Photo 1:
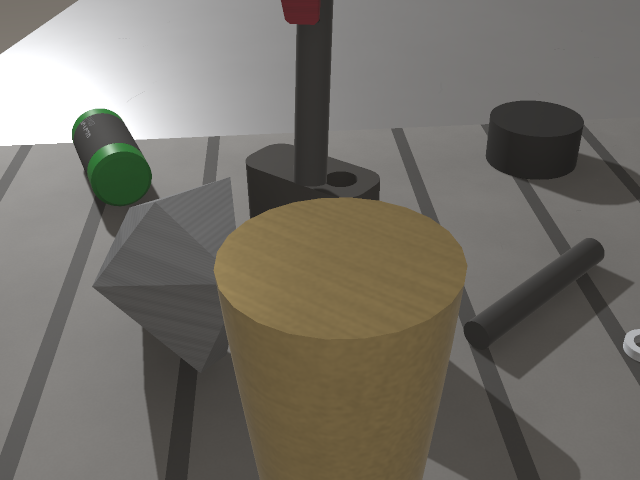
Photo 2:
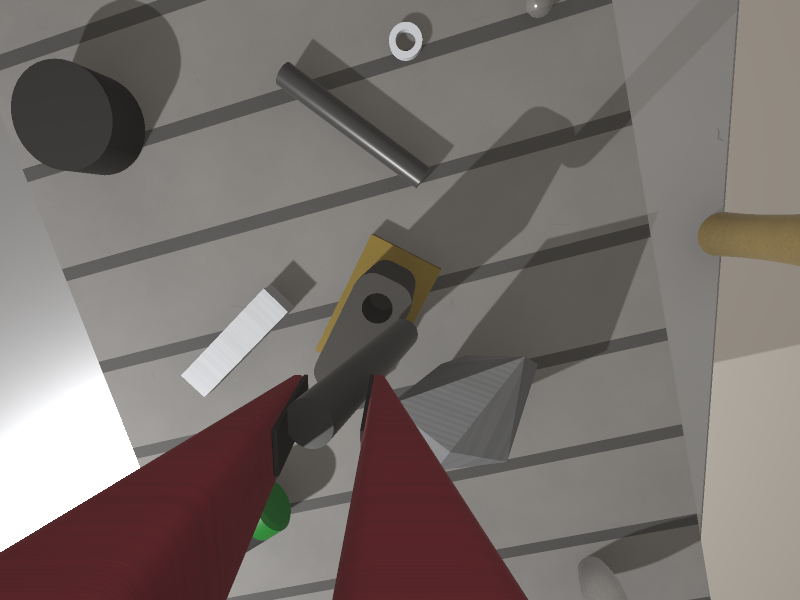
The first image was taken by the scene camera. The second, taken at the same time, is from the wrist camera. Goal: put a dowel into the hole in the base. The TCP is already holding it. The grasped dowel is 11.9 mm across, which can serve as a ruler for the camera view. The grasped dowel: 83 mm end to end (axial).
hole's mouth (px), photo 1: [340, 179]
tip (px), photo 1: [310, 181]
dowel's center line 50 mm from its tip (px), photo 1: [314, 37]
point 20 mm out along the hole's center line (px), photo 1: [340, 129]
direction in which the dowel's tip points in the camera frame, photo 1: [-0.03, 0.93, 0.36]
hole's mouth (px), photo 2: [377, 308]
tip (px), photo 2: [403, 333]
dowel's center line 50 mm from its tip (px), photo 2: [359, 375]
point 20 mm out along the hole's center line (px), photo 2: [370, 319]
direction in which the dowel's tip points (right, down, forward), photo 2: [0.26, -0.17, 0.95]
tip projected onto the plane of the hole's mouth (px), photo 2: [403, 331]
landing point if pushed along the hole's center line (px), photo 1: [310, 190]
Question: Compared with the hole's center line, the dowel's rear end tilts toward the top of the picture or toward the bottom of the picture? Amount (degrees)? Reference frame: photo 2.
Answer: up, 1°
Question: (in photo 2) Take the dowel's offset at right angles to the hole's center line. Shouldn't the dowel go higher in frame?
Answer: Yes
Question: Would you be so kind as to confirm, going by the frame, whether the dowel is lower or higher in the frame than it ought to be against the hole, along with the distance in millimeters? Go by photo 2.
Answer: Lower, 9.2 mm
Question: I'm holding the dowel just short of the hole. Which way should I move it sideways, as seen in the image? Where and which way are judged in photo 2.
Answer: Left.
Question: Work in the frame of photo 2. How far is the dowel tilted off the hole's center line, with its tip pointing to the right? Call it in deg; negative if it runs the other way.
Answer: 11
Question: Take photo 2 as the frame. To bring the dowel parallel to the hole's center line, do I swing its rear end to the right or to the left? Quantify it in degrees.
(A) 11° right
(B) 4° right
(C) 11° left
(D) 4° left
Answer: A
